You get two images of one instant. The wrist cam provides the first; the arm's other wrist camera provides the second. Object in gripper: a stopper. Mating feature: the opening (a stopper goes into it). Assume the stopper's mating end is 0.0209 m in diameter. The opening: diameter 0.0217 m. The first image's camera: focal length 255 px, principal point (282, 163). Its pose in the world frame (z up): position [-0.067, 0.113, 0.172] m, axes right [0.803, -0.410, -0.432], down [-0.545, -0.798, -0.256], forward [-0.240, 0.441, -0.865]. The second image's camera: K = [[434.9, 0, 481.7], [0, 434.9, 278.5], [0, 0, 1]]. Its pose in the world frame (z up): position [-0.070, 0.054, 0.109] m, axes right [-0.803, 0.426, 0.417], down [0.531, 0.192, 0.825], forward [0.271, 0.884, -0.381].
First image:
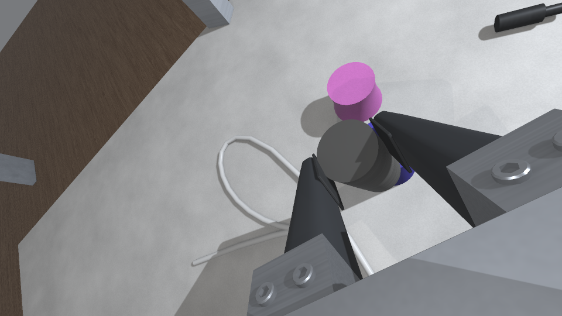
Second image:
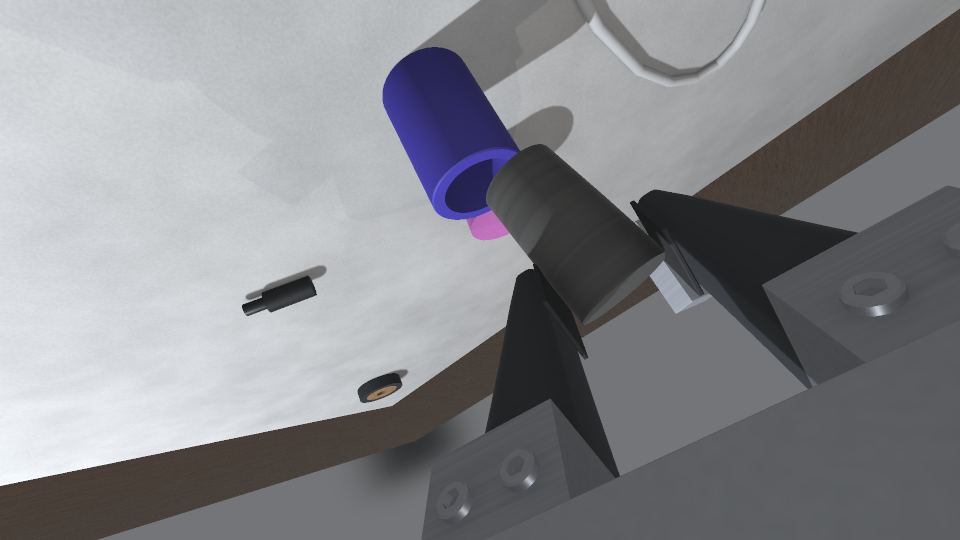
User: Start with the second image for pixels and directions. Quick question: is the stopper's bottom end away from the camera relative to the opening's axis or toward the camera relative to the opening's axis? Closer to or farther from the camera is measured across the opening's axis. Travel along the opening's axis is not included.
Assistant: toward
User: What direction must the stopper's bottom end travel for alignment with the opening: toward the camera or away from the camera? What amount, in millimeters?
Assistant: 14.9 mm away
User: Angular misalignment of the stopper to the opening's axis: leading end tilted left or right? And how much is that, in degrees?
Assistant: 11° left
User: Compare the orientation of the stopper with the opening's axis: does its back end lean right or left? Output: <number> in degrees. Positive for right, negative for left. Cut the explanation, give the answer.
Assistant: 11
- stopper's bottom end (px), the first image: (377, 171)
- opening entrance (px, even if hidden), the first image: (385, 143)
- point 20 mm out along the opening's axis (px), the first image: (381, 128)
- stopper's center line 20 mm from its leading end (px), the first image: (361, 160)
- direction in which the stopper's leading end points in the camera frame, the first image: [0.60, 0.22, 0.77]
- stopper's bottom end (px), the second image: (518, 178)
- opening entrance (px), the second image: (480, 187)
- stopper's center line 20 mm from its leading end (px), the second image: (575, 238)
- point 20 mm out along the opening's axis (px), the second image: (512, 244)
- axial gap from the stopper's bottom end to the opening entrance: 13.0 mm
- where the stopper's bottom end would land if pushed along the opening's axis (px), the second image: (495, 139)
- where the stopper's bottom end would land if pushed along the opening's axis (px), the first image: (380, 177)
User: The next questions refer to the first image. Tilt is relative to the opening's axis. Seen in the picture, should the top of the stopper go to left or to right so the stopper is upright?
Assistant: right
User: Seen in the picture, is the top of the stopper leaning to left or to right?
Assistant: left
